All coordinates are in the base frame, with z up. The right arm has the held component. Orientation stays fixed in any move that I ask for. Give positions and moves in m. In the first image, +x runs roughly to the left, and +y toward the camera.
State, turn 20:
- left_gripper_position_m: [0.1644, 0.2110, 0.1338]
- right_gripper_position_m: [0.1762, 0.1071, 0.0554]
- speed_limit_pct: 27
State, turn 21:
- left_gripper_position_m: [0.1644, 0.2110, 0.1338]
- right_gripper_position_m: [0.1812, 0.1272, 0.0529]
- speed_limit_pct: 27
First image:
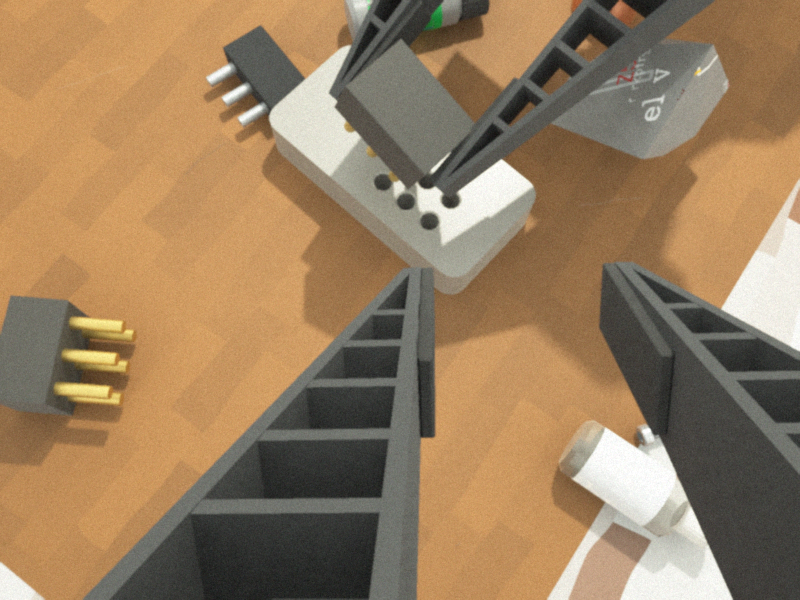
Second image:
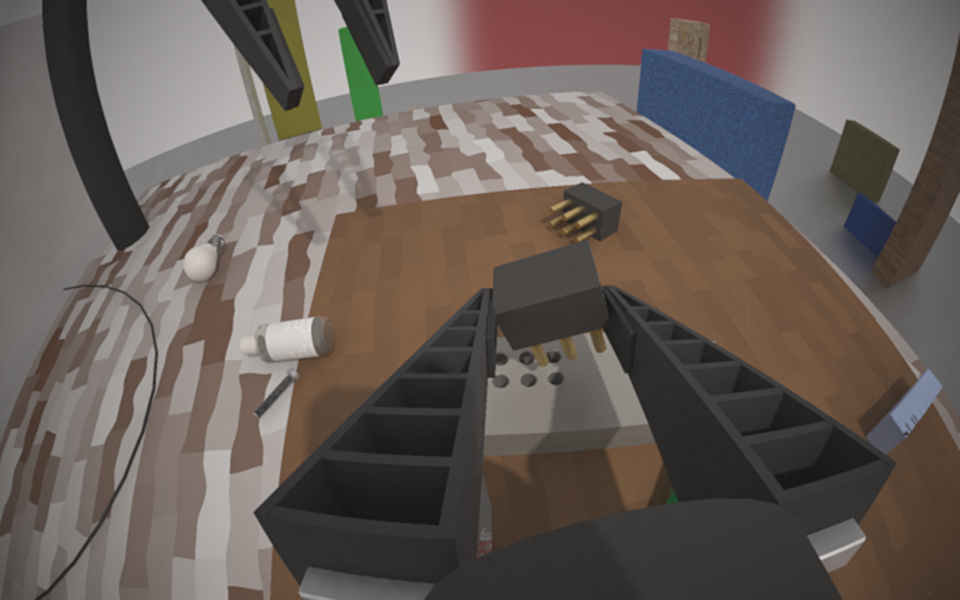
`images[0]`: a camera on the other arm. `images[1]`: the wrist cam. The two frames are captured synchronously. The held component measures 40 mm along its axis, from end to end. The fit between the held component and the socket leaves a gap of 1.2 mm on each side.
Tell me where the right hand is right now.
[0.1812, 0.1272, 0.0529]

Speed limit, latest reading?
27%

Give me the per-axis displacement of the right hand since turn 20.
[0.0050, 0.0201, -0.0025]

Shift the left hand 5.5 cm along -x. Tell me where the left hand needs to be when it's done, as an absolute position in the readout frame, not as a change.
[0.1094, 0.2110, 0.1338]
